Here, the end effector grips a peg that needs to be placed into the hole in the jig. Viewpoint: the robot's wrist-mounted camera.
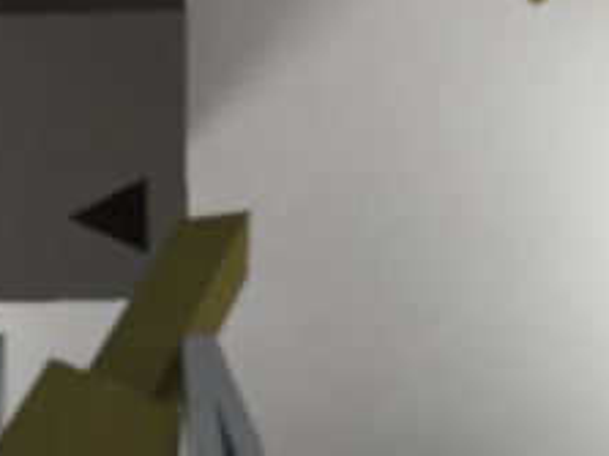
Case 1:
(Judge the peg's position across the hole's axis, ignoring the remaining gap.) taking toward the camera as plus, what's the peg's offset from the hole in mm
+6.6 mm
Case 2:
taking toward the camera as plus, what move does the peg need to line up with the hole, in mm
-6.6 mm
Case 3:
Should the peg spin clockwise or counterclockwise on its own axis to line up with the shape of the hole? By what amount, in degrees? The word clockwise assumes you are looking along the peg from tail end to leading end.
Counterclockwise, 2°
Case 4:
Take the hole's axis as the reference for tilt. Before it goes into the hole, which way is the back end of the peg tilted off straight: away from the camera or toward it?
The back end is tilted 4° away from the camera.
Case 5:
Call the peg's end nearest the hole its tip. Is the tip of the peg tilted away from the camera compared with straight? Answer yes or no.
no
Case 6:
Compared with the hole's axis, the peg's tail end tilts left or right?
Left
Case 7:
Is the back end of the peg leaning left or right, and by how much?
Left, 28°
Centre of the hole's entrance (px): (120, 216)
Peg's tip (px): (226, 233)
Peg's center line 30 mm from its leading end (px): (121, 424)
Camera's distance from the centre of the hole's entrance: 17.6 cm
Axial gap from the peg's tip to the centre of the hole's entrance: 13.2 mm
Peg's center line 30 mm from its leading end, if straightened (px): (256, 429)
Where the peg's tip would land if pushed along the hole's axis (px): (216, 169)
